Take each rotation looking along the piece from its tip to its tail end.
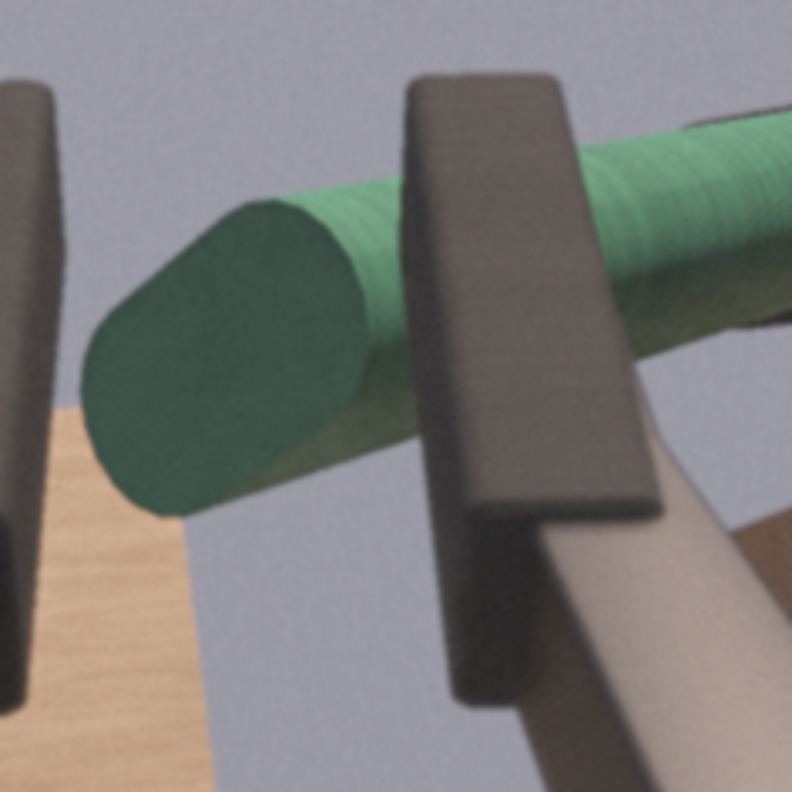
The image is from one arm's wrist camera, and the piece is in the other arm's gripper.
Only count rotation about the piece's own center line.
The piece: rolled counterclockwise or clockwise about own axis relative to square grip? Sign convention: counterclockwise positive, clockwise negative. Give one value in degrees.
23.4

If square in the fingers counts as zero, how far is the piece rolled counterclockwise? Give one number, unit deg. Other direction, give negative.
23.4
